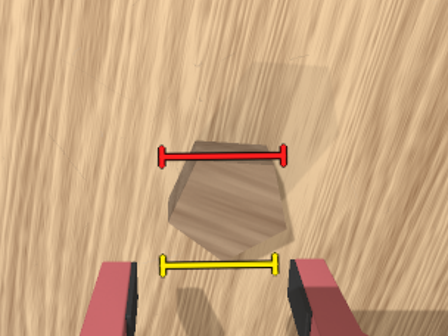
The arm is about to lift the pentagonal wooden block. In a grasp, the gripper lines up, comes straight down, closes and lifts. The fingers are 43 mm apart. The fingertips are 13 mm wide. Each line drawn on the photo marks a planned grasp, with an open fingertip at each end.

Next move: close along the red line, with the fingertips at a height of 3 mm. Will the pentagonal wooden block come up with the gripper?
Yes
